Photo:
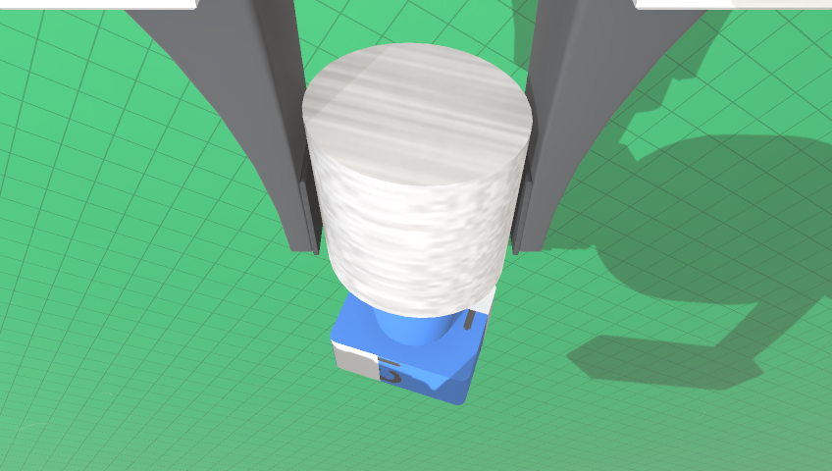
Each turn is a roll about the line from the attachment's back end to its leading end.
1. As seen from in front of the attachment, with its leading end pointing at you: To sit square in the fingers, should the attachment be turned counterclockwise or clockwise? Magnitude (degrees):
Clockwise, 18°
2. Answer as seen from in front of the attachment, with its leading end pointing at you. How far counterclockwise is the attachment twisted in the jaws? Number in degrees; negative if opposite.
18
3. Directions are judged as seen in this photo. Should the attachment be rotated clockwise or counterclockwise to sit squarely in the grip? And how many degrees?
Counterclockwise, 18°
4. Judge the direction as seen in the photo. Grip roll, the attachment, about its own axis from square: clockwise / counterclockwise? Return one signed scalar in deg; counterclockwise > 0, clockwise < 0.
-18
